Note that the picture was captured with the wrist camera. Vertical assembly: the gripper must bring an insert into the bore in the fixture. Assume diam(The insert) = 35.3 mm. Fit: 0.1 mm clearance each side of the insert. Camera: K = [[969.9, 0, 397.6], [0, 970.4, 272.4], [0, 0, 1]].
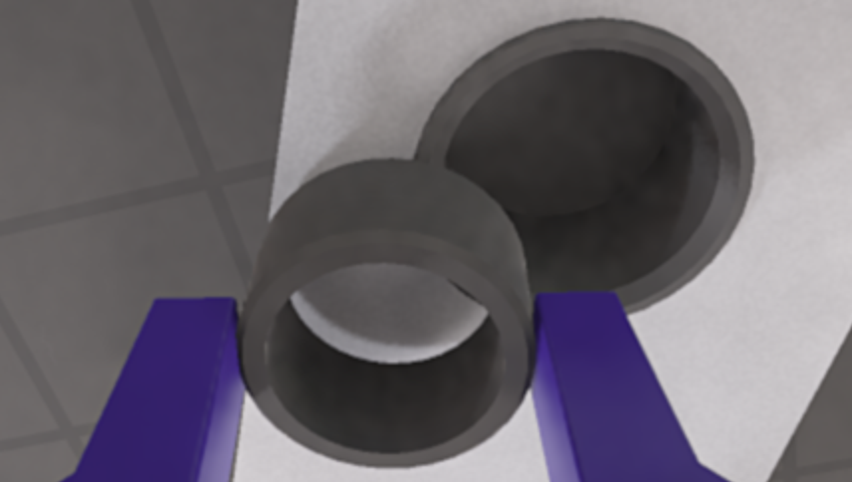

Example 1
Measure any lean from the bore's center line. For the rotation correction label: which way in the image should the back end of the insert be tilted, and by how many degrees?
Right, 2°
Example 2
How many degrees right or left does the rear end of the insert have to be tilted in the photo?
2° right.
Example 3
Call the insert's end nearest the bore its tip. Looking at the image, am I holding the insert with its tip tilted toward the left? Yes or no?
No
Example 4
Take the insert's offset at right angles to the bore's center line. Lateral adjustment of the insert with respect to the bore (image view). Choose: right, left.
Right
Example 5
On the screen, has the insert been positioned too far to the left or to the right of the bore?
It has been positioned too far to the left.
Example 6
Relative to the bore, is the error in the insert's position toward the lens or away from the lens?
Away from the lens
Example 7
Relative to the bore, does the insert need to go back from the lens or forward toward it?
Forward toward the lens, 7.8 mm.
